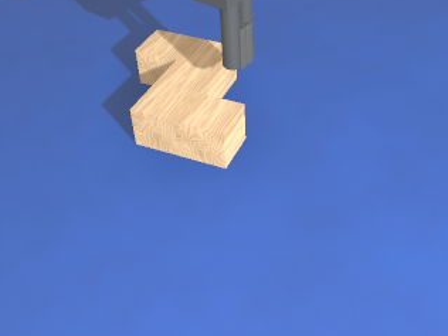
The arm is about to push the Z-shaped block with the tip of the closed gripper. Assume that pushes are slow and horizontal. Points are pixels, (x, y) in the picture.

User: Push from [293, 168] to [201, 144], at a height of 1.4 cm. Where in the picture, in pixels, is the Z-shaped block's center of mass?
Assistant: [188, 92]

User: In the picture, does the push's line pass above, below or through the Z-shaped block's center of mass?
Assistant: Below it

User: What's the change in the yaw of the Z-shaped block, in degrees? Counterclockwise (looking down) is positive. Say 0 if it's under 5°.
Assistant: -12
